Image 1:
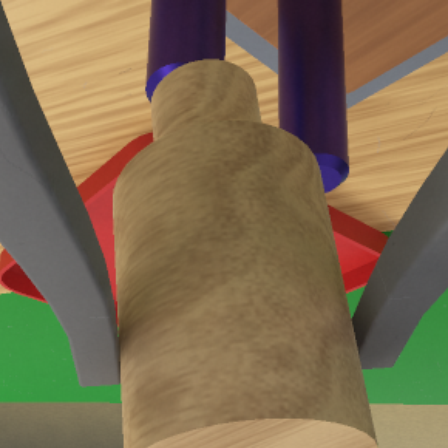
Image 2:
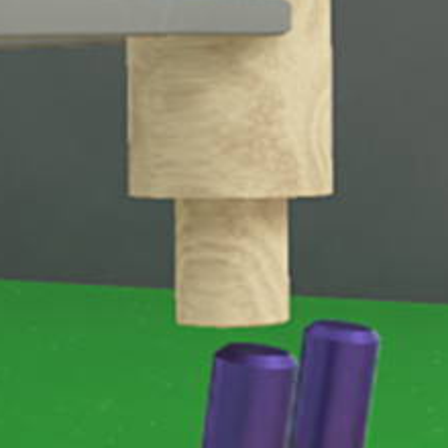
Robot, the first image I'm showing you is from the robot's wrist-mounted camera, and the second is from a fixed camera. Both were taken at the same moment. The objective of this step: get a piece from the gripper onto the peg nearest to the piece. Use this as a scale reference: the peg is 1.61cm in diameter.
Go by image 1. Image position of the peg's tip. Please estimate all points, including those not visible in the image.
[184, 98]
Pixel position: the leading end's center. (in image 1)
[203, 101]
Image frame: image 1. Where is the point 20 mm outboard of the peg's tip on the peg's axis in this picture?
[180, 181]
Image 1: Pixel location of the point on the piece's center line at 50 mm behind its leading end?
[230, 320]
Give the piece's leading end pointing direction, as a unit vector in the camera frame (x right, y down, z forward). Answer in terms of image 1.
[-0.04, -0.89, 0.45]
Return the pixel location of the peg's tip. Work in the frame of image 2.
[257, 349]
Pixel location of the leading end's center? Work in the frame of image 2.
[232, 320]
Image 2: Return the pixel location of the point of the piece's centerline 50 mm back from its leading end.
[229, 54]
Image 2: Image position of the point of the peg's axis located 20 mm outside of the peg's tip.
[272, 244]
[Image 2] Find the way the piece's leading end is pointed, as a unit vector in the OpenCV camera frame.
[0.01, 1.00, 0.04]
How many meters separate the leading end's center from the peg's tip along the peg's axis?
0.0043 m
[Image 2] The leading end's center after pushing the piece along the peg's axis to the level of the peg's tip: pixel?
[229, 343]
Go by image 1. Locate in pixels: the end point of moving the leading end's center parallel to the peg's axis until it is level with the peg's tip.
[203, 83]
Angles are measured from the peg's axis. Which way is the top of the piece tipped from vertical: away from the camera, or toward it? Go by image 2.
away
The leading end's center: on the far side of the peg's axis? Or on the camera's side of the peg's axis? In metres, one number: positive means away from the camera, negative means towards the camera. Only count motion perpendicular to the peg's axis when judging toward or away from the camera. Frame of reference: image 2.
0.0022
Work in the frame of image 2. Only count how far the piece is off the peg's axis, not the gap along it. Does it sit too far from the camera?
Yes.
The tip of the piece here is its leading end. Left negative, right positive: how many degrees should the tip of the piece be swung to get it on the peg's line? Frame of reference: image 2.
-8°
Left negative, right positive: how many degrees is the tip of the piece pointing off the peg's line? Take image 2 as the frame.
8°
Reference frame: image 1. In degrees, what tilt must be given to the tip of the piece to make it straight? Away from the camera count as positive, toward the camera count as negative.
-7°
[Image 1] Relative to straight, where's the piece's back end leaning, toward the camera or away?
It's leaning toward the camera.
